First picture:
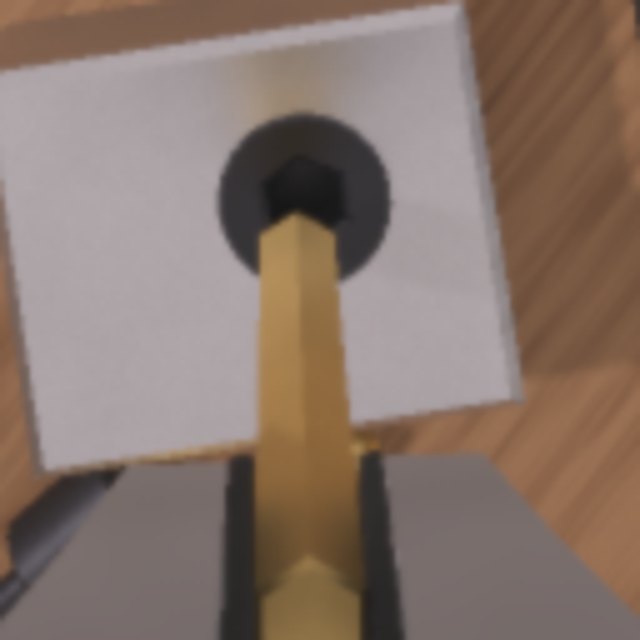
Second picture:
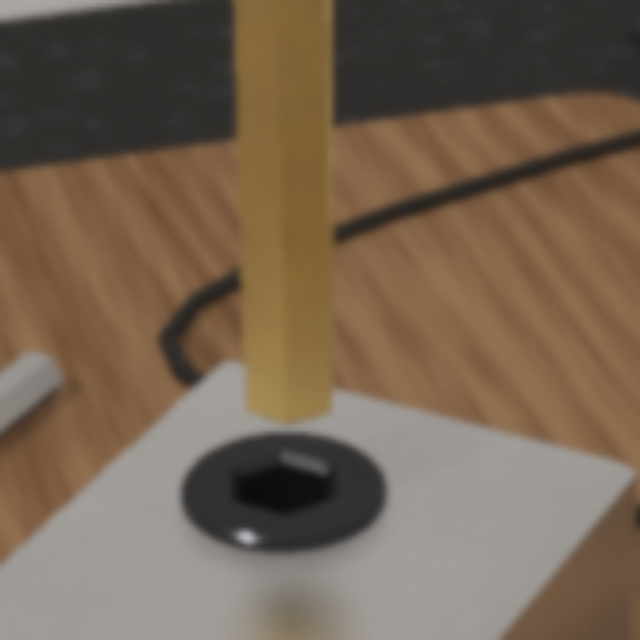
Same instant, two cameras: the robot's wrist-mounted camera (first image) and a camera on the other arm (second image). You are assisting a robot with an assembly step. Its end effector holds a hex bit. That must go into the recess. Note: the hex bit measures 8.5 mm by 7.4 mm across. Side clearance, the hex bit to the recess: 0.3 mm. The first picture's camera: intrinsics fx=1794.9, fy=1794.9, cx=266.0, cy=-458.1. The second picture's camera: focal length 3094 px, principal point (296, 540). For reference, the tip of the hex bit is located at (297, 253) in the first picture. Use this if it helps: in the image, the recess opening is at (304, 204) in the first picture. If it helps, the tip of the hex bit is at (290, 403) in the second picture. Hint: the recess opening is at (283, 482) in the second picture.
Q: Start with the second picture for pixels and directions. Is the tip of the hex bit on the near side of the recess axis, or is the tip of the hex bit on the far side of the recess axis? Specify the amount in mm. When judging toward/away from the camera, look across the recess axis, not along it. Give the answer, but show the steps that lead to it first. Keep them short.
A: The second picture: tip at (290, 403), recess at (283, 482)
The first picture: tip at (297, 253), recess at (304, 204)
Let g be the gap along the axis, d the offset away from the second picture's camera, and s the offset to the right in the second picture
s ≈ 0.7 mm
In the second picture it looks 6.9 mm out along the axis: 0.85 g + 0.53 d = 6.9
In the first picture it looks -1.0 mm across the axis (right is positive): 0.83 d + 0.56 s = -1.0
Solving: g = 9.2 mm, d = -1.7 mm
So: near side, 1.7 mm
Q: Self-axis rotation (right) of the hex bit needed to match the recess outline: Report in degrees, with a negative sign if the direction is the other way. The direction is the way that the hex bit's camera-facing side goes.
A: 6
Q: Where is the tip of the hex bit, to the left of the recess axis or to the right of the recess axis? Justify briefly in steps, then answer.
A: Tip at (290, 403), recess at (283, 482)
Gap along the axis ≈ 9.2 mm
Pushed straight in, it lands at (292, 493)
Its miss has a component of 8.3 px right
Scale that way ≈ 11.27 px/mm
Offset = 8.3 / 11.27 = 0.7 mm
So: right
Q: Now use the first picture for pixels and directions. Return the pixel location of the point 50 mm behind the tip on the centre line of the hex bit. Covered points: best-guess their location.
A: (307, 518)
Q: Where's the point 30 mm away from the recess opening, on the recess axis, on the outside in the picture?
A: (311, 323)
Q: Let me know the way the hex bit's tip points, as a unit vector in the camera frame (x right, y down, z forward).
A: [0.00, 0.01, 1.00]
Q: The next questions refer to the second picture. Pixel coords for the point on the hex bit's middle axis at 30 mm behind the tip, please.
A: (284, 88)
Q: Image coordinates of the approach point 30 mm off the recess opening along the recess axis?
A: (276, 179)
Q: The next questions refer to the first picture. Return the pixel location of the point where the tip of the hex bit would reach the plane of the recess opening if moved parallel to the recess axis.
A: (296, 220)
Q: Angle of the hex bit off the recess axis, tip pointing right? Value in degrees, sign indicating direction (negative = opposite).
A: 0
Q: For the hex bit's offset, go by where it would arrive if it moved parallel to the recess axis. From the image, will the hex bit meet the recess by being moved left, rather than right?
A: No
